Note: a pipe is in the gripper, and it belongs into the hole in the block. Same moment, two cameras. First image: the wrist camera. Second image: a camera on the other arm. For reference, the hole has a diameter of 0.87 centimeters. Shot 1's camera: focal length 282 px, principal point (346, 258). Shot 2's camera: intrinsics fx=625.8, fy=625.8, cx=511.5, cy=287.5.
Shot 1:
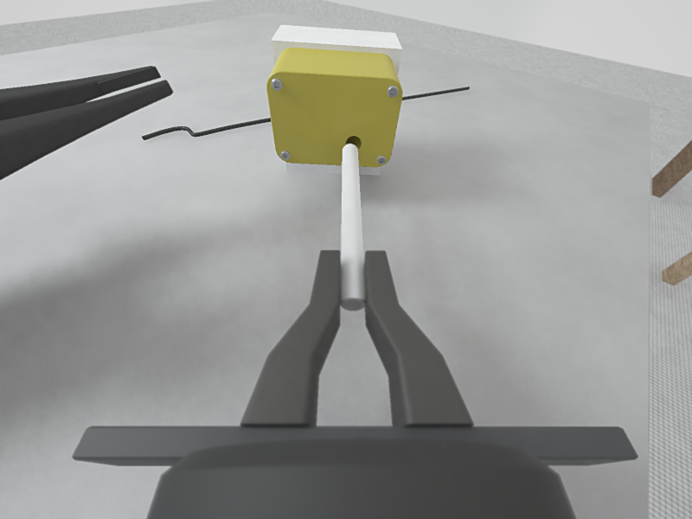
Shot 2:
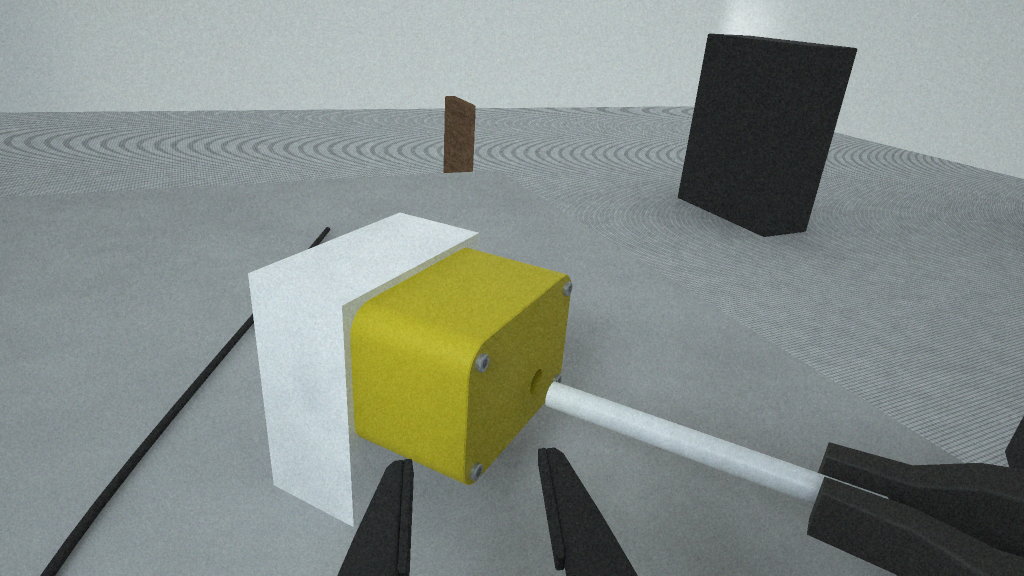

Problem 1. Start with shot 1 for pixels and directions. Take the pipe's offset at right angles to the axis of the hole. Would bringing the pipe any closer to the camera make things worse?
No
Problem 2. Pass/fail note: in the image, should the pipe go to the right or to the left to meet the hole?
To the right
